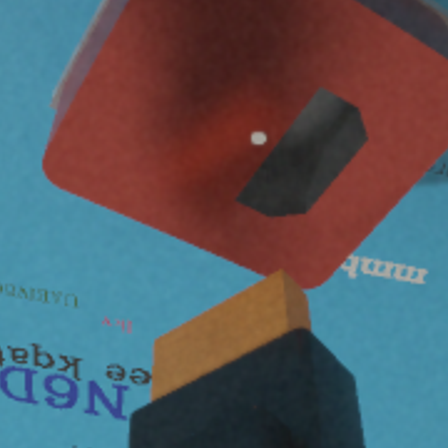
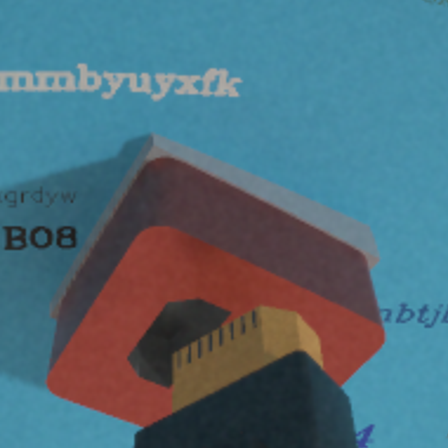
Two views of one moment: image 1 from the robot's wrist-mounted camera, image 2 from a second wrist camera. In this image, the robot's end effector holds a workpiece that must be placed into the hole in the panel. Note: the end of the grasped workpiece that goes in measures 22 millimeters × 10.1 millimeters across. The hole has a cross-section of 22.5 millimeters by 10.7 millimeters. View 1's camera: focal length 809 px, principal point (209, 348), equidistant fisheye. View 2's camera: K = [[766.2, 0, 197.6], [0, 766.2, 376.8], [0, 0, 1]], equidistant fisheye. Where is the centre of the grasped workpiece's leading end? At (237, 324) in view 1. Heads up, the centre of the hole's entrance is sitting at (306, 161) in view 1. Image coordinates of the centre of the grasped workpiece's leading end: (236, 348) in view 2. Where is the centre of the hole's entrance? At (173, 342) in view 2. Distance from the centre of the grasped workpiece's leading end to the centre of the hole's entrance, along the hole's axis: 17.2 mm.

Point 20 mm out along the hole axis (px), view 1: (321, 252)
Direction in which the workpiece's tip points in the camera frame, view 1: [0.00, -0.74, 0.68]
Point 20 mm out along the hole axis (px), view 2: (170, 430)
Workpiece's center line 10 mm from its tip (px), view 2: (239, 400)
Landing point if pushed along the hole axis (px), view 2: (232, 273)
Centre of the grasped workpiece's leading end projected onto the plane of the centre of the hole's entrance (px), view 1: (234, 245)
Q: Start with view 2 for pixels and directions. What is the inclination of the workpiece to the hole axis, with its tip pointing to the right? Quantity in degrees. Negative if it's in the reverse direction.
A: 0
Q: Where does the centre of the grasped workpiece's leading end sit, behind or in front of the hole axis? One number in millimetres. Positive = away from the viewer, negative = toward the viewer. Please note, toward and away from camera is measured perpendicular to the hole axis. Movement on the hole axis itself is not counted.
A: -15.6
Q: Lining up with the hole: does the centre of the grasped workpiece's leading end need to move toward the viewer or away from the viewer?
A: Away
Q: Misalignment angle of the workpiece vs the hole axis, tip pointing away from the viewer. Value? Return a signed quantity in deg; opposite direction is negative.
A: 0
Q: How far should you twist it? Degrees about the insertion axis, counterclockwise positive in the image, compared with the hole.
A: +22
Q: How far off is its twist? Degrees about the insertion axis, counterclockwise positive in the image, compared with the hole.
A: -22
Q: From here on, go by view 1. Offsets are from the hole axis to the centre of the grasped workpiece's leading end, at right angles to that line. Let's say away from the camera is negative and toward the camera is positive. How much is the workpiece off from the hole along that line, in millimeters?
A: -14.4 mm
